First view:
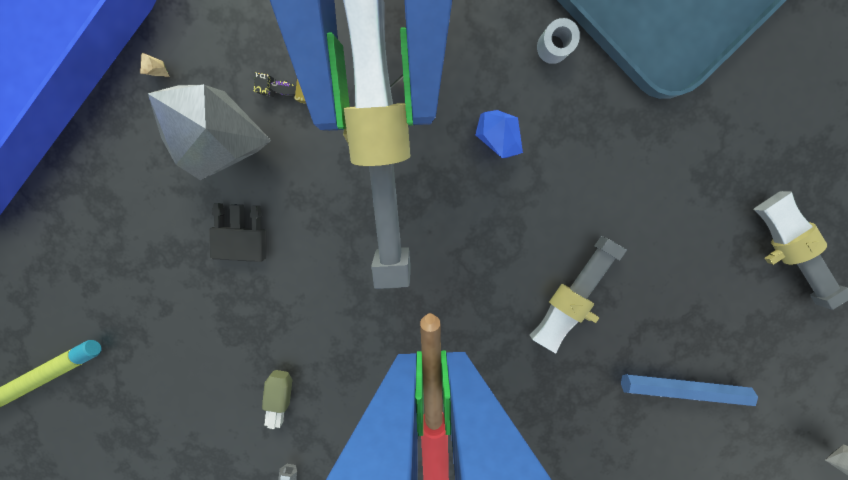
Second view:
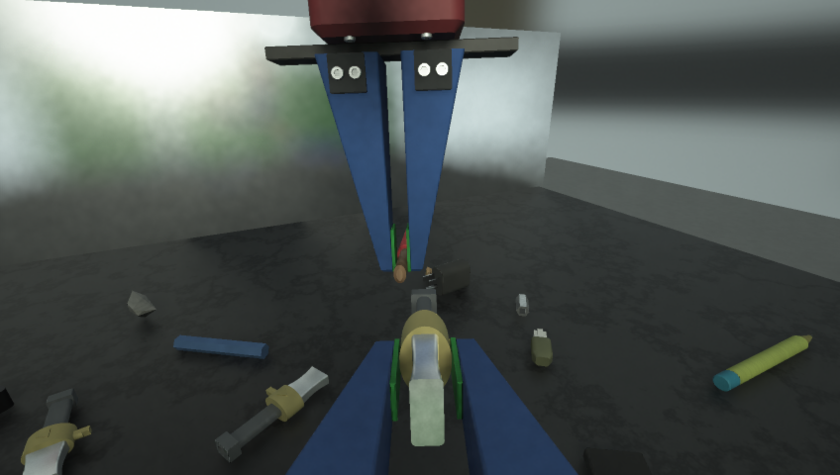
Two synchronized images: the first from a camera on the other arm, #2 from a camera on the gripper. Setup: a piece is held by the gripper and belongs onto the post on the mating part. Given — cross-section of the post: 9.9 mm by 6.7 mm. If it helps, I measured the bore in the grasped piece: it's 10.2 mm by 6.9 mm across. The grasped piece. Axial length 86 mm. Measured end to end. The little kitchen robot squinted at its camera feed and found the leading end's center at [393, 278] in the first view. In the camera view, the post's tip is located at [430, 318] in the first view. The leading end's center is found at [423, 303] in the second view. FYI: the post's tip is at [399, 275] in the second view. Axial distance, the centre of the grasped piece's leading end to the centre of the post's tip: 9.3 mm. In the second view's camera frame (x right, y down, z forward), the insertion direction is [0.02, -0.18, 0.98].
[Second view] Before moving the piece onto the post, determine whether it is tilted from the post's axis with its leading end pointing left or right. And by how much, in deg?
left, 1°
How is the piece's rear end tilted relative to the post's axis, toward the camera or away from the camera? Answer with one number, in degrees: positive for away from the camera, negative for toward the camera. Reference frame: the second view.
0
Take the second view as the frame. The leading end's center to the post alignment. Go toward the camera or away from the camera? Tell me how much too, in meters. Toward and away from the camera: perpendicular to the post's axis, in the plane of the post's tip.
toward, 0.0101 m
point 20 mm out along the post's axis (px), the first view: [428, 264]
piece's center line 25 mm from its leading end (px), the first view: [386, 210]
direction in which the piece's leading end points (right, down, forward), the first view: [0.06, 0.93, 0.37]
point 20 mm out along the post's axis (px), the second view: [396, 286]
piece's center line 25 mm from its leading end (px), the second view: [424, 323]
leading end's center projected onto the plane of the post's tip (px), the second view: [424, 297]
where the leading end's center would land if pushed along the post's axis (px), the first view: [395, 300]
